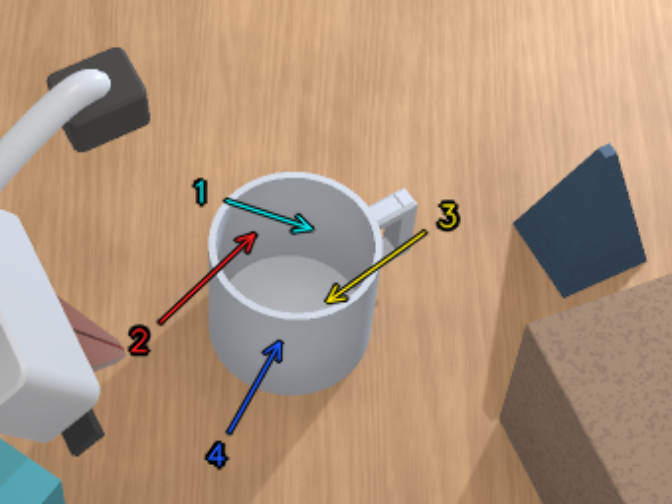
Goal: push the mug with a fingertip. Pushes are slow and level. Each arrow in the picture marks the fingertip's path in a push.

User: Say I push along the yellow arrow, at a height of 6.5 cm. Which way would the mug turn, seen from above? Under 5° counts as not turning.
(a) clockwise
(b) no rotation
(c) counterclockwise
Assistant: a
